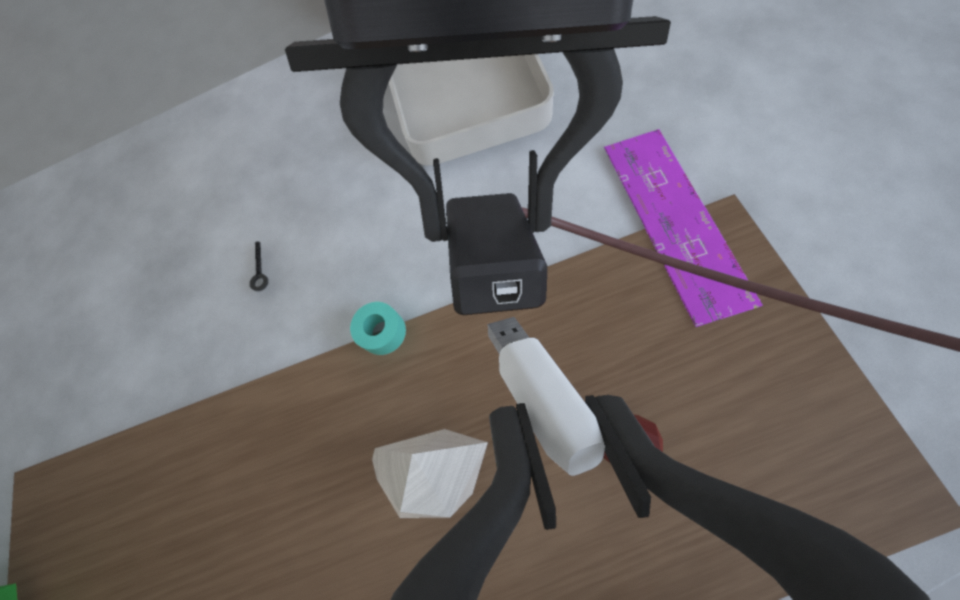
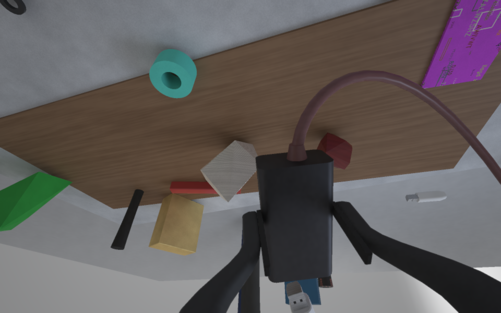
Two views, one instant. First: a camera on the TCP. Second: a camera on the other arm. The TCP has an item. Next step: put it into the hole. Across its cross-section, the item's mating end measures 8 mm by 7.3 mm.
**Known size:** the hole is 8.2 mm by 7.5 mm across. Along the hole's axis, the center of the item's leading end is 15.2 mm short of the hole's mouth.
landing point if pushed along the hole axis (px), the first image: [494, 299]
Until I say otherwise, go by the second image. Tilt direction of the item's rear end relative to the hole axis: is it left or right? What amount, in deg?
15 degrees right
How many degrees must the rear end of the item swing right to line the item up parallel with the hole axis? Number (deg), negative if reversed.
-15
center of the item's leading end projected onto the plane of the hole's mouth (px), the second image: [292, 264]
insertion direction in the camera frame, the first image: [-0.09, -0.57, 0.82]
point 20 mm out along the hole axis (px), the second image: [302, 297]
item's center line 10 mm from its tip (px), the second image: [298, 300]
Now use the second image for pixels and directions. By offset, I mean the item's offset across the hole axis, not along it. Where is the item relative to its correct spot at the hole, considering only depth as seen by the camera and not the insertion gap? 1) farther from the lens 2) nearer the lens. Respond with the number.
1
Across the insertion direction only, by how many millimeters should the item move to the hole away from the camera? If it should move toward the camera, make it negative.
-1.4 mm
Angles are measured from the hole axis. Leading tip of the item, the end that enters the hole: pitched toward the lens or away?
Toward the lens
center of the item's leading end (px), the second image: [293, 287]
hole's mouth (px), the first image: [507, 292]
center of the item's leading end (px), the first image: [501, 329]
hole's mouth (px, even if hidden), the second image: [301, 267]
